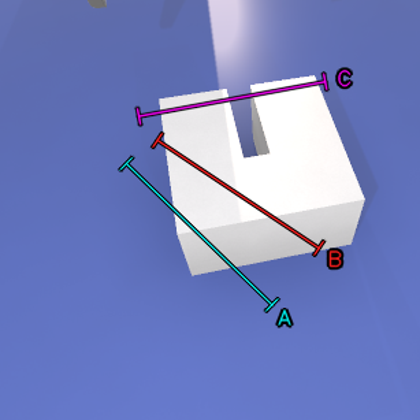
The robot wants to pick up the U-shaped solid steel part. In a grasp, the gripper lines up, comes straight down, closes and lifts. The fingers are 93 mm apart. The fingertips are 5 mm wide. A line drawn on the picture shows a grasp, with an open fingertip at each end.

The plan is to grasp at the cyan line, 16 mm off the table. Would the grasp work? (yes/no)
no
